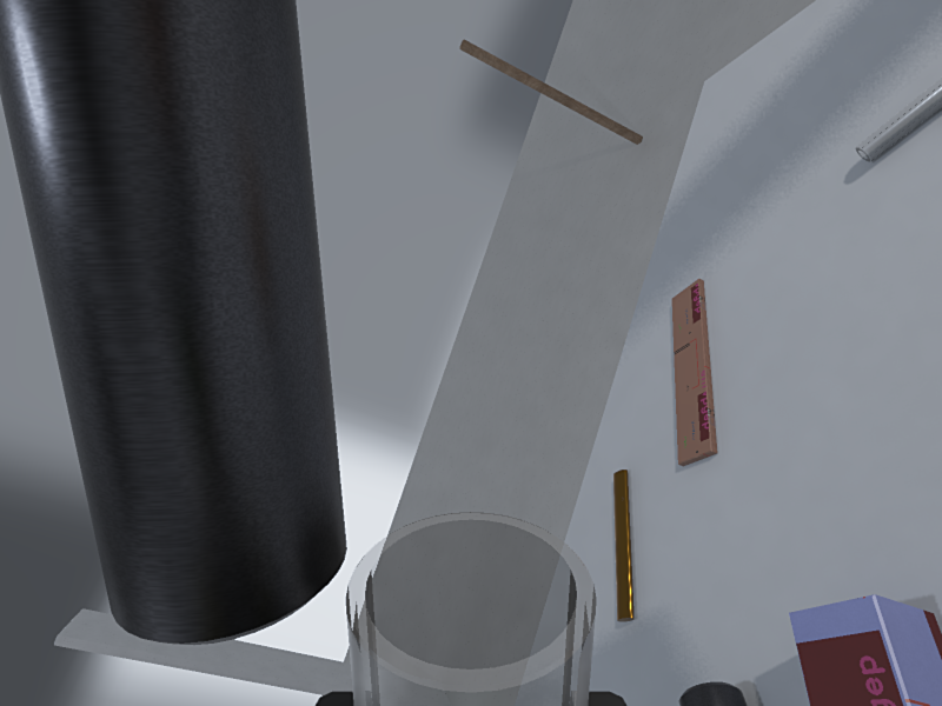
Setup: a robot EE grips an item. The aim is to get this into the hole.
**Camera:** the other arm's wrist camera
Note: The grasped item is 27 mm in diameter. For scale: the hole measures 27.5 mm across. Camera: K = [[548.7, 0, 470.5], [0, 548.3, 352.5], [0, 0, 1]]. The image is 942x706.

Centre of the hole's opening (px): (470, 580)
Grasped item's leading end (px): (239, 575)
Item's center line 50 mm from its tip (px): (177, 159)
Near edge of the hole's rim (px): (501, 666)
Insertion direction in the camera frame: [0.00, 0.95, 0.30]
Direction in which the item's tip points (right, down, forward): [0.03, 0.97, 0.24]
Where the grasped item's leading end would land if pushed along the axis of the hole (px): (242, 593)
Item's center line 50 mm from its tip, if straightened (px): (176, 156)

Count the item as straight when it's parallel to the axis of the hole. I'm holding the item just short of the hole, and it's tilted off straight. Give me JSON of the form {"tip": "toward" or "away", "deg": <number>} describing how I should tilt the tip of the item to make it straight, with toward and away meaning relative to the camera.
{"tip": "away", "deg": 4}

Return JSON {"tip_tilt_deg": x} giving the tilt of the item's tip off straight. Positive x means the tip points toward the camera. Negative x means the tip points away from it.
{"tip_tilt_deg": 4}

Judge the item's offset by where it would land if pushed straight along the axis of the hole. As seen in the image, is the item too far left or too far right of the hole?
Too far left

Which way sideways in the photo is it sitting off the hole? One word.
left

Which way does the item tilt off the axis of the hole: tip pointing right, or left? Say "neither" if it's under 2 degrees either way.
neither
